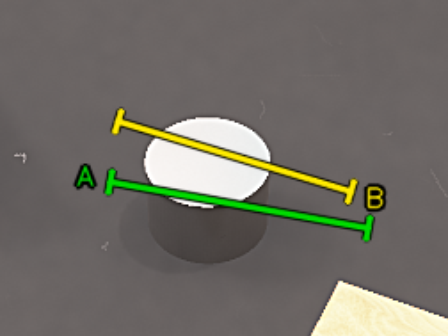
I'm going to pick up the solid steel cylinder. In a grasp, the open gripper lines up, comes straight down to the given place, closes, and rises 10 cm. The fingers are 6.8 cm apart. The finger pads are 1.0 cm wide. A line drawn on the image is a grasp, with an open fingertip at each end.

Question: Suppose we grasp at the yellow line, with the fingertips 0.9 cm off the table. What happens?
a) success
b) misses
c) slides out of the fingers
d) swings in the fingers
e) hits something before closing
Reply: c
